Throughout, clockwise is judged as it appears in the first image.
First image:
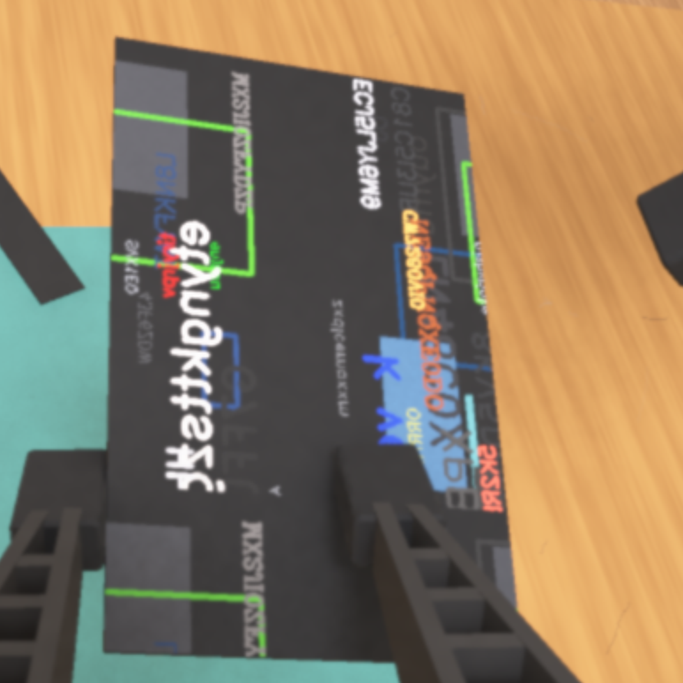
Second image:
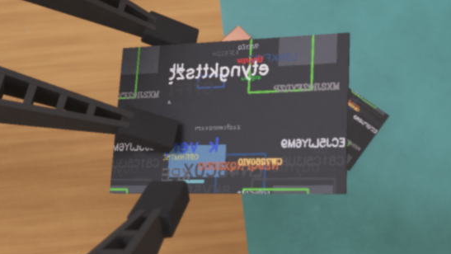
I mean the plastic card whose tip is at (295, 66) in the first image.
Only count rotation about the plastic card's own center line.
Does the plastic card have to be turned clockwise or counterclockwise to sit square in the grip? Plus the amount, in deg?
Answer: counterclockwise, 15 deg
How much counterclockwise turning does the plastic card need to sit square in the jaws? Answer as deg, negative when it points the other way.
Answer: 15
